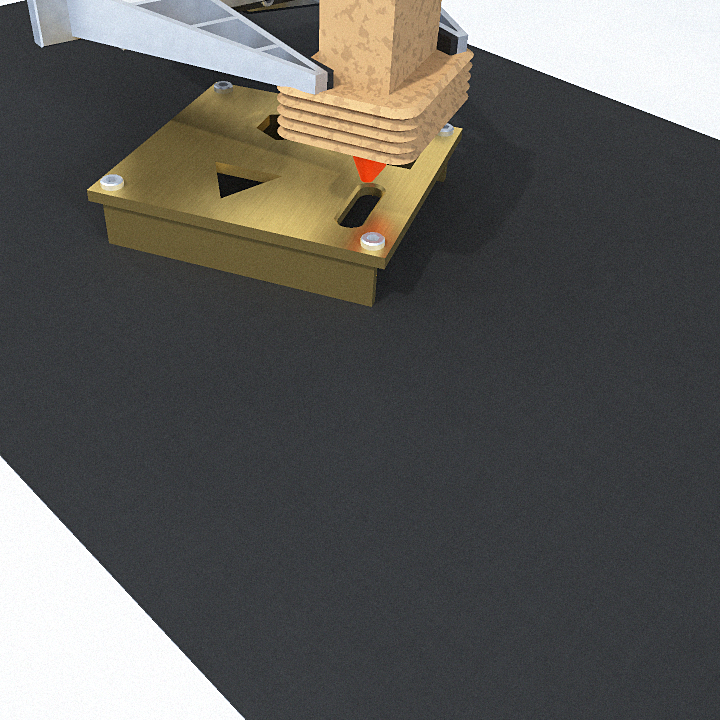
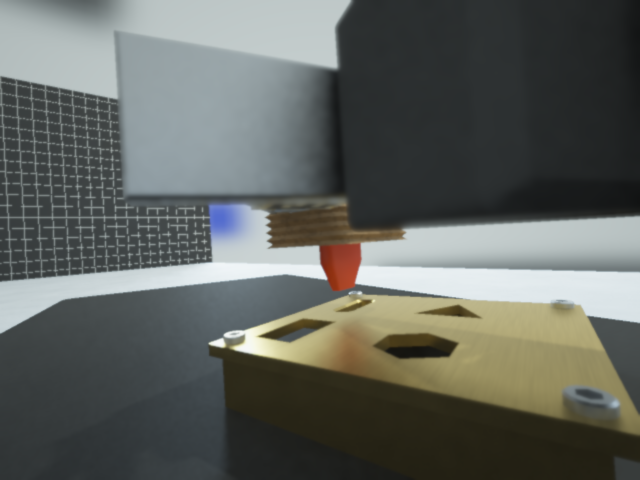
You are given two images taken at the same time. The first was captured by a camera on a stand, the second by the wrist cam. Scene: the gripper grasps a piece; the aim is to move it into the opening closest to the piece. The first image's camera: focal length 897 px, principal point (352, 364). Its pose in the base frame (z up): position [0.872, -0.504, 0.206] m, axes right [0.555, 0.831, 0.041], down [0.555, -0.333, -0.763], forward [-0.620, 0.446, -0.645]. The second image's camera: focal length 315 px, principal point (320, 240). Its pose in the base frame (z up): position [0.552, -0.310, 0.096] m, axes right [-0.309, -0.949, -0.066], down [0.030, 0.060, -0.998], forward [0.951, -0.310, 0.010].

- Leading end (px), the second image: (343, 288)
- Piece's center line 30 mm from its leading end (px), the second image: (339, 218)

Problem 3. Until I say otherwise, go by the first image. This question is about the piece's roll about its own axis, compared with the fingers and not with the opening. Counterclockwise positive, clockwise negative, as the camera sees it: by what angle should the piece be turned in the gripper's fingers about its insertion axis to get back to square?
-28.1°

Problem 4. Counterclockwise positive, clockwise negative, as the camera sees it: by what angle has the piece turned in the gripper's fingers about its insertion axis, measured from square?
28.1°
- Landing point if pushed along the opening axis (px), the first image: (371, 196)
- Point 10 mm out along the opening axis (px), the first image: (362, 174)
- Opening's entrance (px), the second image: (355, 305)
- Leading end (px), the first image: (373, 172)
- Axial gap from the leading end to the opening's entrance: 8.2 mm
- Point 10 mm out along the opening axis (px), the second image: (353, 282)

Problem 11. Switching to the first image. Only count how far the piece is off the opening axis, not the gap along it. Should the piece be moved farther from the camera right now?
No

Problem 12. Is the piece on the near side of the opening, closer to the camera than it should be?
No
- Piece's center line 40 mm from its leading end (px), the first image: (381, 39)

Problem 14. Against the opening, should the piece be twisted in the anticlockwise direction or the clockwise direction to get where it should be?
anticlockwise
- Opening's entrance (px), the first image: (360, 204)
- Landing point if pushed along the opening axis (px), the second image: (345, 307)

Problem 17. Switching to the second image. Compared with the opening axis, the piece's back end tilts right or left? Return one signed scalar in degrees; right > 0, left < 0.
0.0

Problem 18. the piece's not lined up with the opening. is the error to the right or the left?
to the left

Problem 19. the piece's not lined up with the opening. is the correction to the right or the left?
to the right
